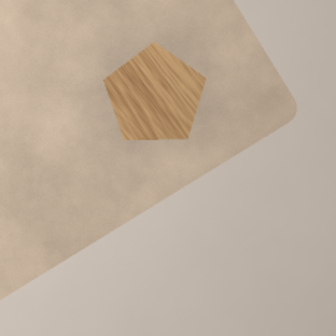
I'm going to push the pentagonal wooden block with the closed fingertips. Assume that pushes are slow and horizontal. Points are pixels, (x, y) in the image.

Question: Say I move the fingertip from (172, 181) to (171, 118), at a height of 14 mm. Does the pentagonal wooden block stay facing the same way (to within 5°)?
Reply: No.
